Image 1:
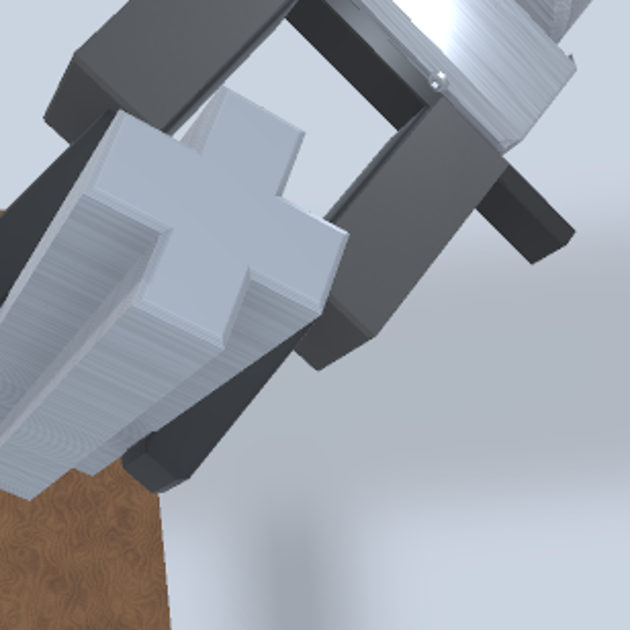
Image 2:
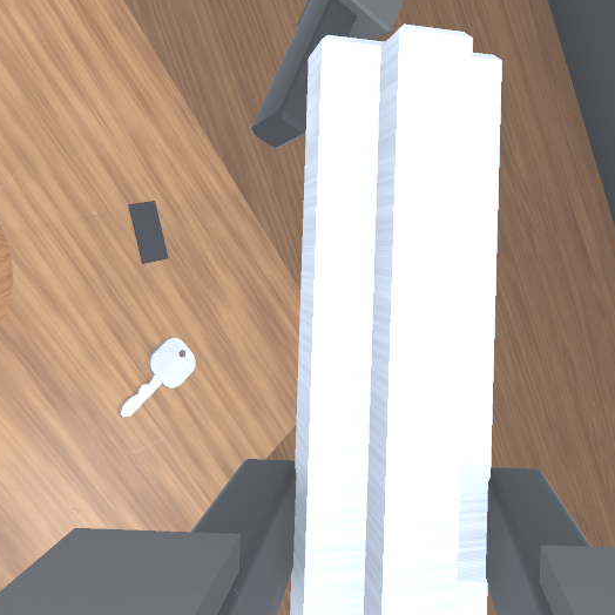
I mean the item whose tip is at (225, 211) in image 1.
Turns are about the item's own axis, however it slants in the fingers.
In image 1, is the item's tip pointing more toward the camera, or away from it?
Toward
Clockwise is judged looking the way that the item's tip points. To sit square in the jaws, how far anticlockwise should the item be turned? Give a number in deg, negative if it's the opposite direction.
17.8
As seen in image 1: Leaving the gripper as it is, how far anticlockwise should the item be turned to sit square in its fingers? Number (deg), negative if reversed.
-17.8
